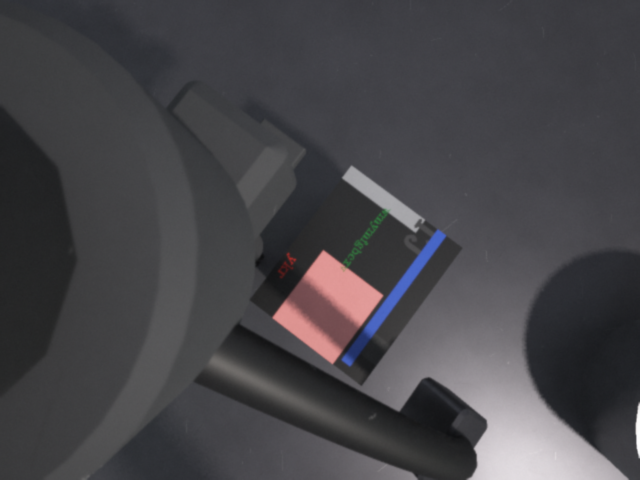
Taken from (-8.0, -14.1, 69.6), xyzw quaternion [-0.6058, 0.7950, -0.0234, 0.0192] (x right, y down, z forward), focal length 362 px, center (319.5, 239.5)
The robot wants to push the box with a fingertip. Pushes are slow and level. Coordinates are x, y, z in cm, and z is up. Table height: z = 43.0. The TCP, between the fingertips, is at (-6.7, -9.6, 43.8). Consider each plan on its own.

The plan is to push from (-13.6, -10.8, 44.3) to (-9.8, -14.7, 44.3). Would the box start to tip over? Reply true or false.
false

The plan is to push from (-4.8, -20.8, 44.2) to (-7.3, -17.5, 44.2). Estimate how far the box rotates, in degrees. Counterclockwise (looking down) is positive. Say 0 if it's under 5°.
0

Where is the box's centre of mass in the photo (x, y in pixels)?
(348, 271)

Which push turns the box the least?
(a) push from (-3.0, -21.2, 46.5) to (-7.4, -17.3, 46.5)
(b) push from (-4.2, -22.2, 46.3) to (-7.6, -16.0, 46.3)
(a)

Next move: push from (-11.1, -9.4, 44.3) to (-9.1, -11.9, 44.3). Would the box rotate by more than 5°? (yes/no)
yes
